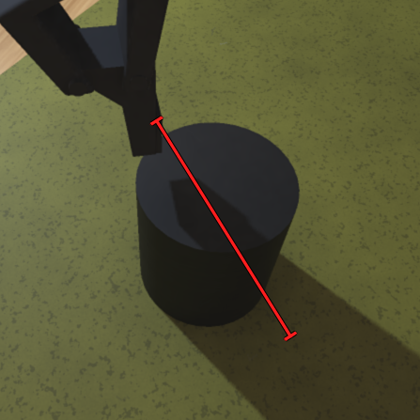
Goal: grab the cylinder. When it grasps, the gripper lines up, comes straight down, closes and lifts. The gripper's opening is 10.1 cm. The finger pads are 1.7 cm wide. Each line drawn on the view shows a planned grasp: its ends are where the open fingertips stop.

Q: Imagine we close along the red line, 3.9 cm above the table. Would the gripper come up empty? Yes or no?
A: No
